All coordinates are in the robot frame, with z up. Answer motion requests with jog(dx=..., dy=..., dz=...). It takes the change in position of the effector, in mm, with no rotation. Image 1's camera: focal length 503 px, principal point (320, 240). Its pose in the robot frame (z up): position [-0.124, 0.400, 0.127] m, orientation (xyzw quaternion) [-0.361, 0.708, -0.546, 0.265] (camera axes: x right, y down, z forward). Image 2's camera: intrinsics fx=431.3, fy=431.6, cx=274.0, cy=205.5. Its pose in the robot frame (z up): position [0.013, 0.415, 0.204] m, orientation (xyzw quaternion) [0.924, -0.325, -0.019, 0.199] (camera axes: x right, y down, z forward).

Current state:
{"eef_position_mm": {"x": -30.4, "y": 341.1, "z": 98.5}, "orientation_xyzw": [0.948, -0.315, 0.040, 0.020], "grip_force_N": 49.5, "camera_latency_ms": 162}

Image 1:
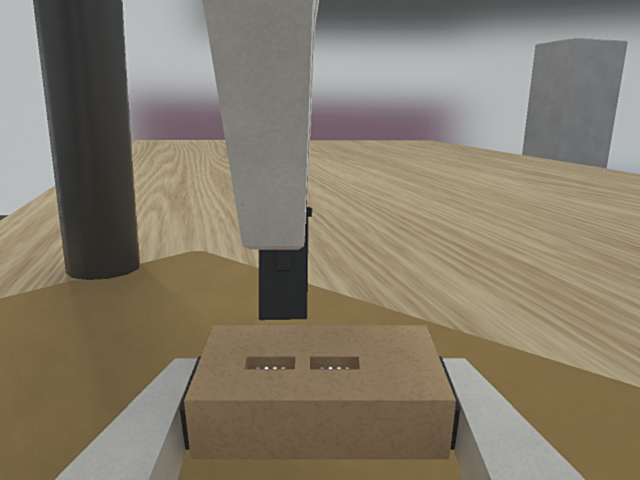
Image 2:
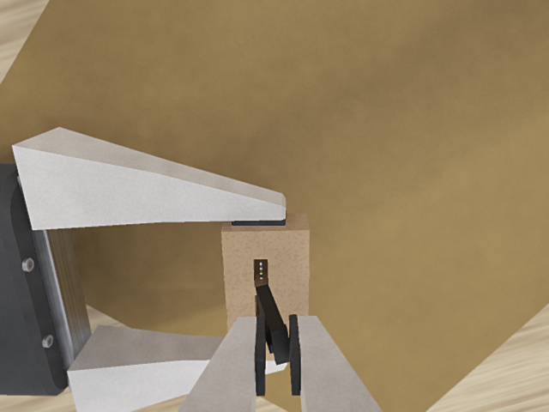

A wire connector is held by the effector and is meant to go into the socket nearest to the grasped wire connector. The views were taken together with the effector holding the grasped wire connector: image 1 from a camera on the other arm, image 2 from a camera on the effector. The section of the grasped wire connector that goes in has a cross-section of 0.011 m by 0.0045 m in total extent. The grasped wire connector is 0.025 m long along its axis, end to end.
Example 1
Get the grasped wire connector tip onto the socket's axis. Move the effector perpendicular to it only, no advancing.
jog(dx=1.0, dy=3.2, dz=-0.2)
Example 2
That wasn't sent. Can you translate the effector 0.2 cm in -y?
jog(dx=0.0, dy=-2.0, dz=0.0)
